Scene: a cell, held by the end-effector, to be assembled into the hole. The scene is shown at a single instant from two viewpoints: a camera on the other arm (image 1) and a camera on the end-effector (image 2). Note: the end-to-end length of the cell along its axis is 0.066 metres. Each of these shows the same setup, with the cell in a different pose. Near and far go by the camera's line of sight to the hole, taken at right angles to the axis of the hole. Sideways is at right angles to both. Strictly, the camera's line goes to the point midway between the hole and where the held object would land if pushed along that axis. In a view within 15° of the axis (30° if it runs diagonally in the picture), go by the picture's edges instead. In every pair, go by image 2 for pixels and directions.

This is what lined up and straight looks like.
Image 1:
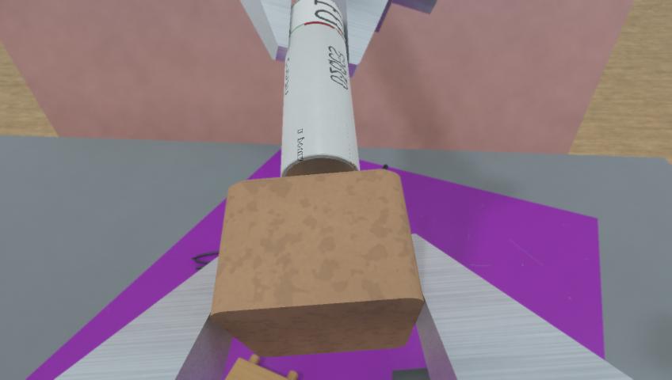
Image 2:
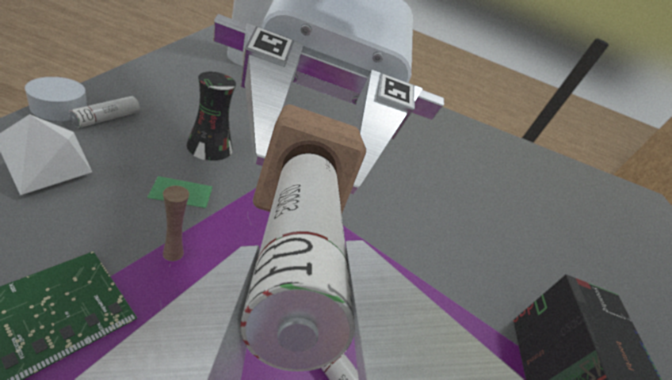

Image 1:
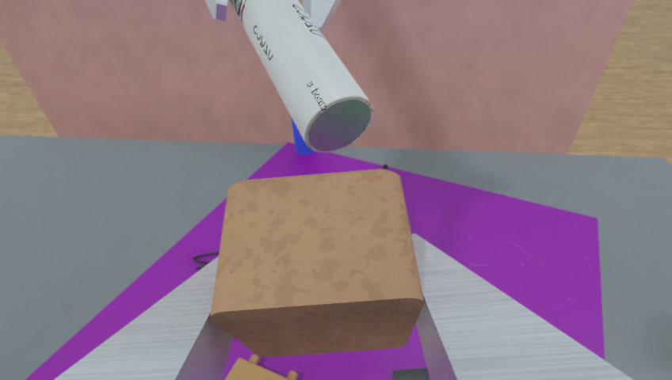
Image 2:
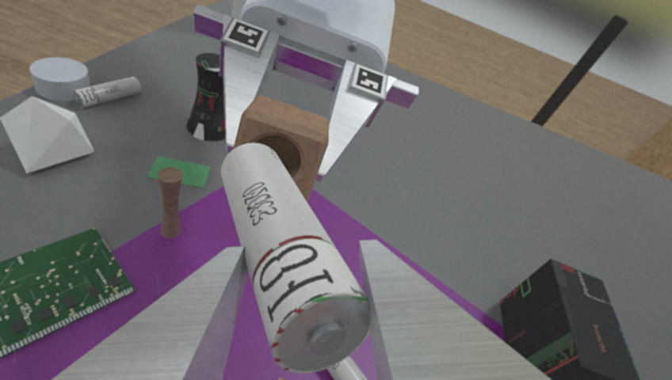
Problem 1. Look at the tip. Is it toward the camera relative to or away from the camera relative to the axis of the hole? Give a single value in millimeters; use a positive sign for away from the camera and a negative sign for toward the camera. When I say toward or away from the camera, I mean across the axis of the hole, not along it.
-3.2

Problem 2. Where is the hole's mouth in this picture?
(274,161)

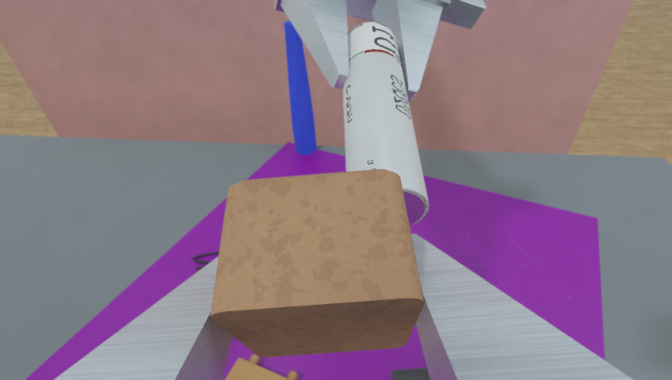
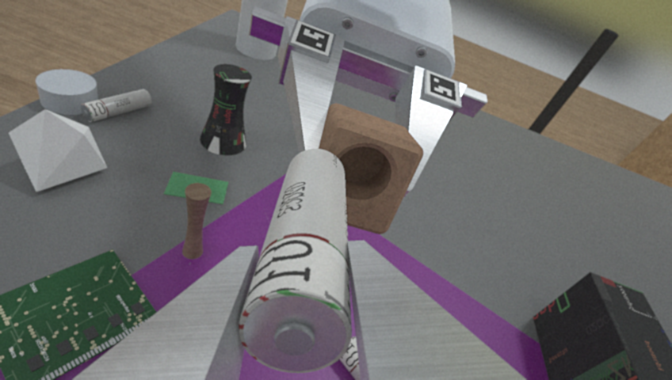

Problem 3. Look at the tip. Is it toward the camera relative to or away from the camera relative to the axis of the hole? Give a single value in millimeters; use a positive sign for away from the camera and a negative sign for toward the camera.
-2.8

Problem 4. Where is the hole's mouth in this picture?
(363,176)

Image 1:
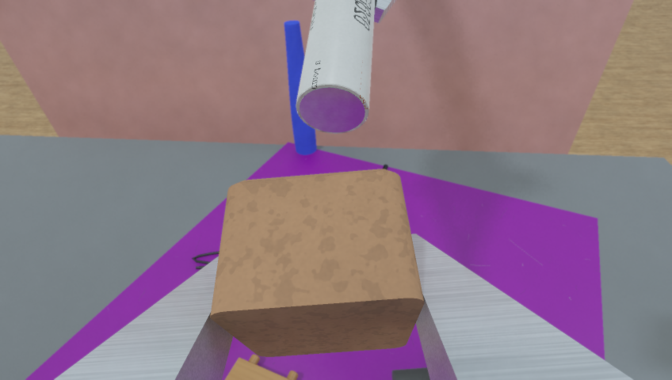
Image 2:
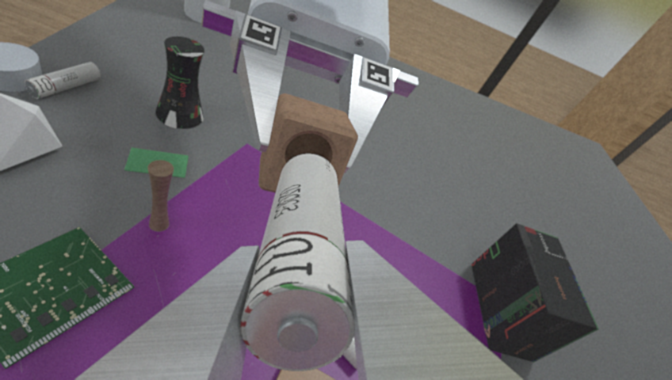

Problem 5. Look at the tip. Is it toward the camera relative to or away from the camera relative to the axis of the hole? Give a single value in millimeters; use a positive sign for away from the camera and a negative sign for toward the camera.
-4.7

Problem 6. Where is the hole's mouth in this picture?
(309,157)
